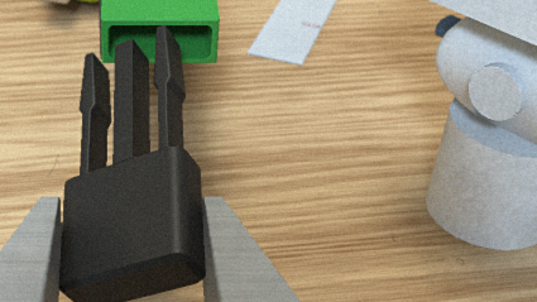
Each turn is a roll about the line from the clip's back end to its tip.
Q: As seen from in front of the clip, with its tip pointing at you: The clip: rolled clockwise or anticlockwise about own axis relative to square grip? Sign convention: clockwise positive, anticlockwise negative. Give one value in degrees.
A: 28

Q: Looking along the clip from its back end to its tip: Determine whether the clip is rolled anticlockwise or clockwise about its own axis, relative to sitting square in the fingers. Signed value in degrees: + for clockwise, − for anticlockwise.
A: -28
